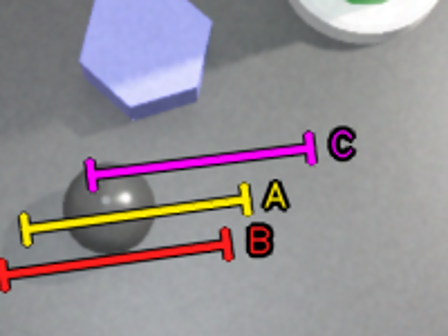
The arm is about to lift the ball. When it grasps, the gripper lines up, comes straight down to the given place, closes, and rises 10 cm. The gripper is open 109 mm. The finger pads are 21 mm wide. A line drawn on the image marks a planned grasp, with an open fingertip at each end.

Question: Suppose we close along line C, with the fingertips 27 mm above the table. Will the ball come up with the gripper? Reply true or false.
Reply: false
